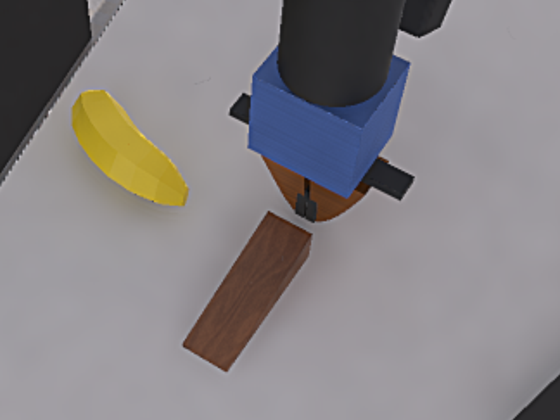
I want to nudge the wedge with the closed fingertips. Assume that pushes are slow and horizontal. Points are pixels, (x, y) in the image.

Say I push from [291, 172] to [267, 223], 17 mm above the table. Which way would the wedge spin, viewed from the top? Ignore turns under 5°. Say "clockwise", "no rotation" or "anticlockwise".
no rotation
